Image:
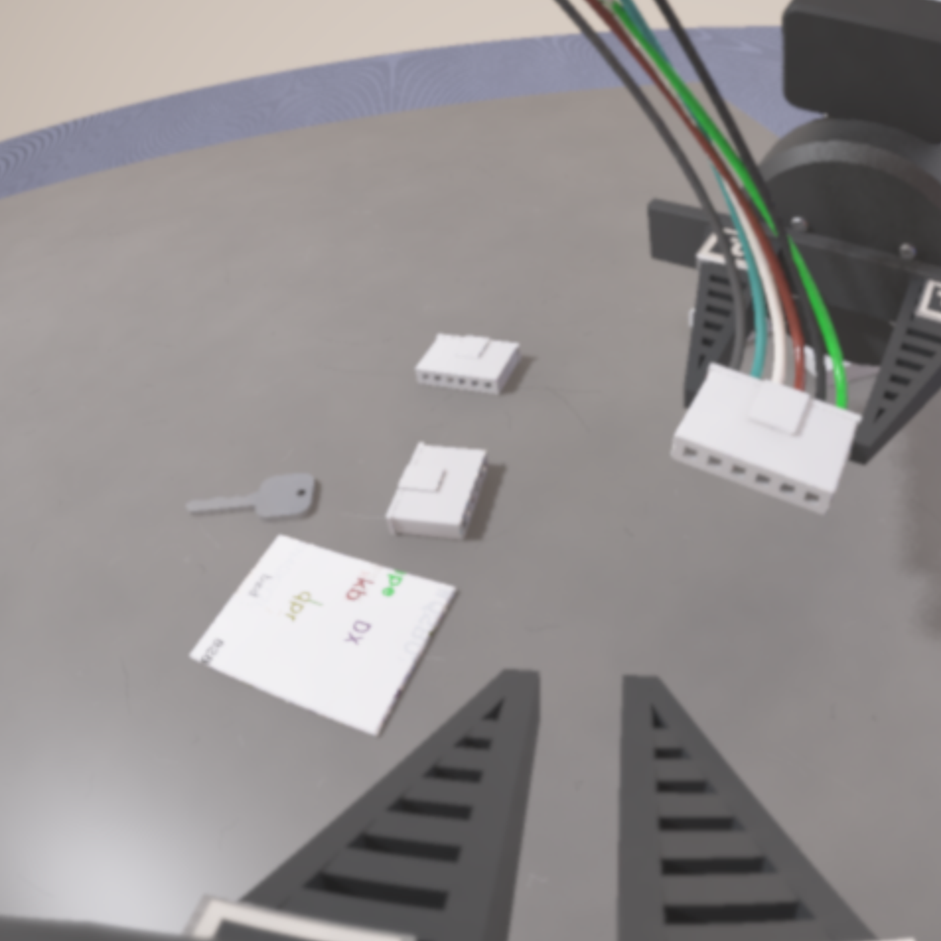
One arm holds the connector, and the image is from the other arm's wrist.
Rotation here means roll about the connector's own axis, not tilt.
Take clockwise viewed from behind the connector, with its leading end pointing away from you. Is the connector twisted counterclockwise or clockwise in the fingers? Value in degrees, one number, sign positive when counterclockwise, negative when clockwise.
7
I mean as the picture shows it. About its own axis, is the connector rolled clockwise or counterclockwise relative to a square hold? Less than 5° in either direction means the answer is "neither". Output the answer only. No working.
Clockwise
